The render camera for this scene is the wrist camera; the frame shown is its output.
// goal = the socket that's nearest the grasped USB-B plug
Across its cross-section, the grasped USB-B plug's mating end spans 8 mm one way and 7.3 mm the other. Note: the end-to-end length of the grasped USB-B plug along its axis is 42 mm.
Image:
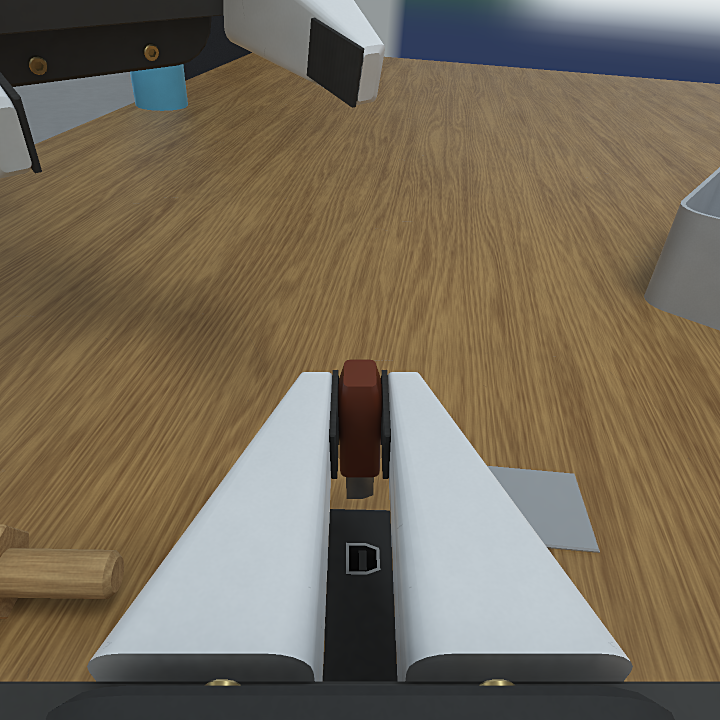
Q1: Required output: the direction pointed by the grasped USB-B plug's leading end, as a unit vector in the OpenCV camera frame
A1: [0.00, 0.76, 0.65]

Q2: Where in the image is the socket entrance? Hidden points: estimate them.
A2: x=362, y=558

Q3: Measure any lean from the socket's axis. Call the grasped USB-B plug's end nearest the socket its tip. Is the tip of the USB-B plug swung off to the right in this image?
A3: Yes.

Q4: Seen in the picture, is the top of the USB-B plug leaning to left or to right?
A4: left

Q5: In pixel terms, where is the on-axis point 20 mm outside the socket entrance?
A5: x=367, y=512

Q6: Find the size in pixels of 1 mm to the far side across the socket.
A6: 3.0

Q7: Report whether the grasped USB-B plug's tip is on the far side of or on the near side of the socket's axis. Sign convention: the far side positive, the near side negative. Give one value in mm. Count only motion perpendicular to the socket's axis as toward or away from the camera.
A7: +8.2

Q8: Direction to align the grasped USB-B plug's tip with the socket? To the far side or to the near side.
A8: Near side

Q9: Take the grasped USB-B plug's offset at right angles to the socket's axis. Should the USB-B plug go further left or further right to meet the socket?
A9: right

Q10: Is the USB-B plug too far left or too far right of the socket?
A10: left

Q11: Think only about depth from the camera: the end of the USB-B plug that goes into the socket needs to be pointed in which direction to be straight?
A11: Toward the camera

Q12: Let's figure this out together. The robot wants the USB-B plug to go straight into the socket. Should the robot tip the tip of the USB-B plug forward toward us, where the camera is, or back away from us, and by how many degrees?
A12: Forward toward us, 5 degrees.

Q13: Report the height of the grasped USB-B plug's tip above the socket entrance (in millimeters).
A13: 20.1

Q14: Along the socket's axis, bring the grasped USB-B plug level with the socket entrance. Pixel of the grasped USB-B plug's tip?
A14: x=356, y=533

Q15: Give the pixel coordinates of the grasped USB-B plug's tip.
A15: x=360, y=487

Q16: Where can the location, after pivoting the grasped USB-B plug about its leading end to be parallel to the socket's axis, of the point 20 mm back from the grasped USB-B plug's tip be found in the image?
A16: x=364, y=433

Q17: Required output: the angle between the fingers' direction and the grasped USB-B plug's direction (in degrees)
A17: 90
